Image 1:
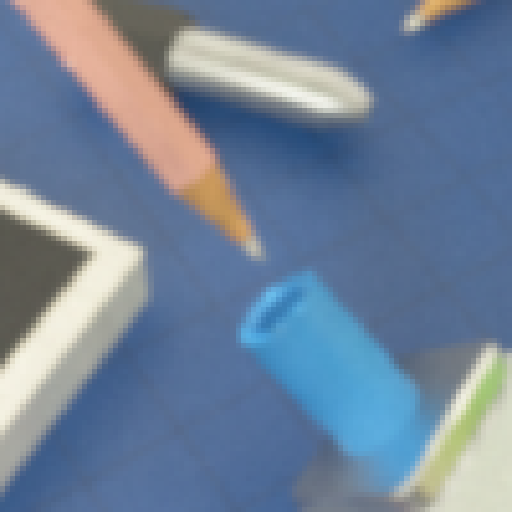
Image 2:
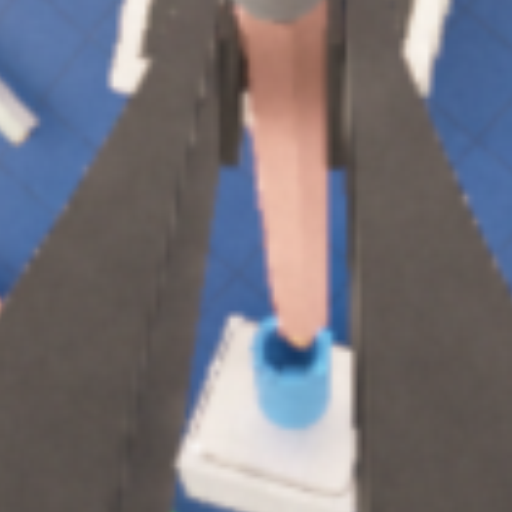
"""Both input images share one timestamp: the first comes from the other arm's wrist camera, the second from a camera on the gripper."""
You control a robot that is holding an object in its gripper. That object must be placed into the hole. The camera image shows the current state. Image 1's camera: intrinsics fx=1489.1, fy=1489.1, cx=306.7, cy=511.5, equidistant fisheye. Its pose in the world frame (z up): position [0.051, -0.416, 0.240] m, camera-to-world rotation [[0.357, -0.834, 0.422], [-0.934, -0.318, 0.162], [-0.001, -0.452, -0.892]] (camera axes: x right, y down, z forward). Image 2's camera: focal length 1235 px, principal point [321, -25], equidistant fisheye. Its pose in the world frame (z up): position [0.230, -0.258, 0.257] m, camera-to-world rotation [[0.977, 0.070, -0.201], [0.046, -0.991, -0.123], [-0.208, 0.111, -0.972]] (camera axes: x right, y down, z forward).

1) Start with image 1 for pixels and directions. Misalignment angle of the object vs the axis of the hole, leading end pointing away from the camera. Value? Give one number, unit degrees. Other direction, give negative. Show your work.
If it were straight, the object would be seen about 72° from end-on
It's seen about 68° from end-on
Its tail end leans 72 - 68 = 4° towards the camera, so its leading end points away from the camera
=> 4
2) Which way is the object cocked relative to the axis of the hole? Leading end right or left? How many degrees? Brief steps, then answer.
Leading end at [261, 258]
50 mm back along its center line: [71, 25]
If it were straight, that would be at [52, 38]
The difference has a component of 22.3 px right
At about 6.51 px/mm, that's 22.3 / 6.51 = 3.4 mm
Its tail end leans asin(3.4 / 50) = 4° that way, so its leading end points left
=> 4° left
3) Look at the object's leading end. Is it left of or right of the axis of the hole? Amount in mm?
3.9 mm right
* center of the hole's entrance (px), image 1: [275, 307]
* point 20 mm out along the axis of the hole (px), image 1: [196, 224]
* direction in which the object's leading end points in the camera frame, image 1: [0.57, 0.65, 0.51]
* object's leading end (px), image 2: [303, 345]
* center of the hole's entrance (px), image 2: [290, 347]
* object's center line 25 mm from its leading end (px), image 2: [300, 304]
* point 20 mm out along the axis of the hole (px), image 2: [288, 306]
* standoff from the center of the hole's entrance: 8.1 mm
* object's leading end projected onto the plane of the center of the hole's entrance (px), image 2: [303, 360]
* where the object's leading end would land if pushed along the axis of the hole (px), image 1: [293, 291]
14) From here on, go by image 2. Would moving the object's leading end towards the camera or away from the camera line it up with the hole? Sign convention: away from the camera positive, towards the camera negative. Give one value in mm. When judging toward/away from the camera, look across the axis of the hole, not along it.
3.1
